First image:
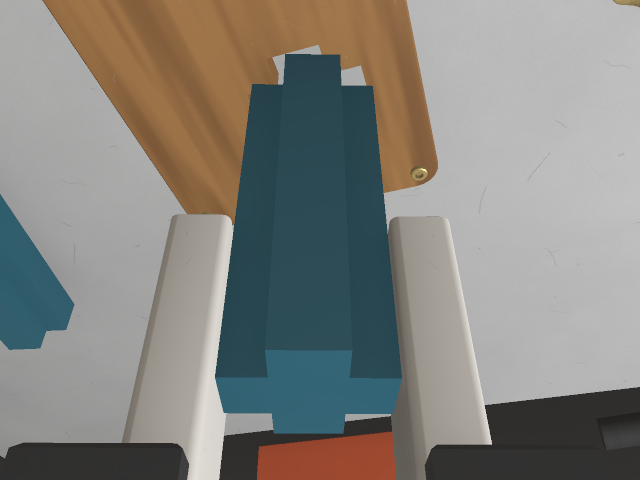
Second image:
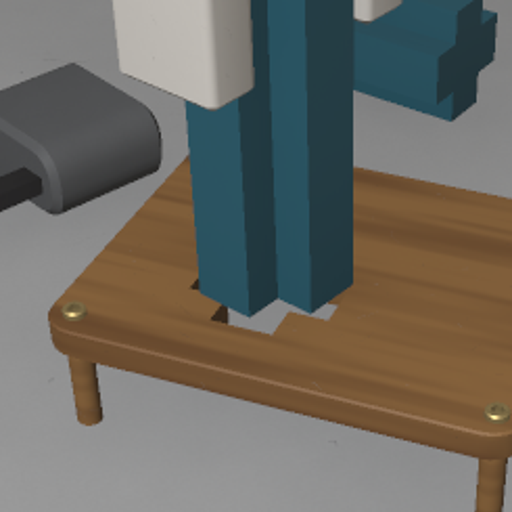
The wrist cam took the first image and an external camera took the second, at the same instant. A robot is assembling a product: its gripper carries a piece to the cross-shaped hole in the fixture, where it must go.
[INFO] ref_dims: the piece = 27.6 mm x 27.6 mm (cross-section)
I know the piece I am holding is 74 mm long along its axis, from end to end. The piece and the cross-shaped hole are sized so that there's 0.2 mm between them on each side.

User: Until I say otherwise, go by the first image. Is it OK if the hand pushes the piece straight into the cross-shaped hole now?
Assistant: No. Twist the piece 18 degrees anticlockwise, as seen from its tail end. Move the piece 1.4 mm further from the camera. Then guide it straight in.
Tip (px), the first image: [312, 106]
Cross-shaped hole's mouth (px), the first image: [310, 101]
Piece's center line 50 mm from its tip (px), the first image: [310, 273]
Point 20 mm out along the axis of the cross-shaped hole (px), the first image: [309, 156]
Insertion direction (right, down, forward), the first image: [0.00, -0.76, 0.65]
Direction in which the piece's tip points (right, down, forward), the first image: [0.00, -0.76, 0.65]
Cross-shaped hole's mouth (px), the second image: [271, 286]
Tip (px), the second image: [274, 272]
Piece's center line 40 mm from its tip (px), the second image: [266, 66]
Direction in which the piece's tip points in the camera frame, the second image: [0.00, 0.69, 0.72]
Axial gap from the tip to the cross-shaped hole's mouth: 3.9 mm
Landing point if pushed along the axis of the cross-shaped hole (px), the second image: [275, 290]
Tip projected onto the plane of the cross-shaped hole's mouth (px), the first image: [312, 96]
